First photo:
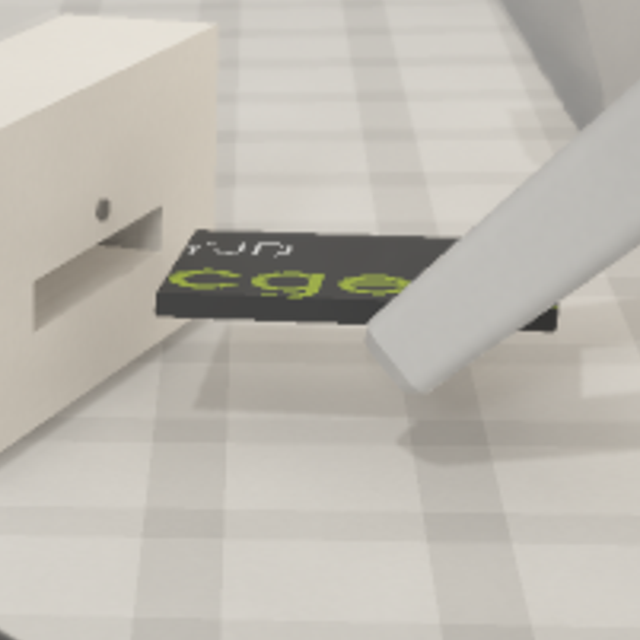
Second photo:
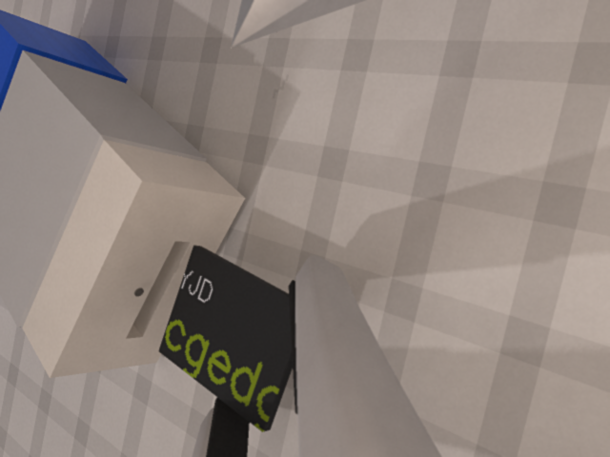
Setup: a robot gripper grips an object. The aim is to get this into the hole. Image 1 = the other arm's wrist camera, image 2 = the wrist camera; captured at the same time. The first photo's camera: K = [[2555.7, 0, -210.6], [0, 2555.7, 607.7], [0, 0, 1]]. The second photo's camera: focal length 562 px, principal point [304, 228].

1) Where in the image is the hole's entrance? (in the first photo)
[100, 266]

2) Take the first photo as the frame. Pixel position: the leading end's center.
[175, 271]

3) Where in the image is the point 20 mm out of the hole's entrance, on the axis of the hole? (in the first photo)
[320, 290]

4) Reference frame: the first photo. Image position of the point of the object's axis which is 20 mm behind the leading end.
[411, 279]

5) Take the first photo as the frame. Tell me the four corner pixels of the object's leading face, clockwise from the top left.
[194, 229], [193, 252], [154, 316], [155, 292]

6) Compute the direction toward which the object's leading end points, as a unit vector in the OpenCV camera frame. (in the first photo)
[-0.96, -0.07, 0.27]

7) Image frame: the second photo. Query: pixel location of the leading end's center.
[179, 298]

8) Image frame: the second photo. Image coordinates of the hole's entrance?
[158, 291]

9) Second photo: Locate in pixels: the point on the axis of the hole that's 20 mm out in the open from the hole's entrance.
[207, 354]

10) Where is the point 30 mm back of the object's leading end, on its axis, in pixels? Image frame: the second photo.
[280, 365]

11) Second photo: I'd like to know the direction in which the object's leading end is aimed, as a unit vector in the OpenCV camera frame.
[-0.74, -0.32, 0.59]

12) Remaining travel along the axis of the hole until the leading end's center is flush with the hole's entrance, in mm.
6 mm

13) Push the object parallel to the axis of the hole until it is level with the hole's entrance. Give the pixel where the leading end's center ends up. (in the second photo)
[165, 281]

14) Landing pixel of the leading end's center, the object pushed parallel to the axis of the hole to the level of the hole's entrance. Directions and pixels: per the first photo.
[113, 264]

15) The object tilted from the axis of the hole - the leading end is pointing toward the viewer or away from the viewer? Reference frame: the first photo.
Toward

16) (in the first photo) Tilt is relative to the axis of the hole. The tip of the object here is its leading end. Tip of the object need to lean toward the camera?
No

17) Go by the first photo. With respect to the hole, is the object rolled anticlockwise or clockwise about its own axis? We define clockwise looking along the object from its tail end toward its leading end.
Clockwise

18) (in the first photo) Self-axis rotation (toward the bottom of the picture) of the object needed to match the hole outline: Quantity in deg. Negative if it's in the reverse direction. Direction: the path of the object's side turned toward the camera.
3.0

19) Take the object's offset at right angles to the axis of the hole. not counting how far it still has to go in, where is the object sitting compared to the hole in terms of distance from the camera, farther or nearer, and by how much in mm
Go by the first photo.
farther, 3 mm

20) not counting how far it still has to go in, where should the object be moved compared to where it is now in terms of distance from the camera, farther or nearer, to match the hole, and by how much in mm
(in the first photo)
nearer, 3 mm
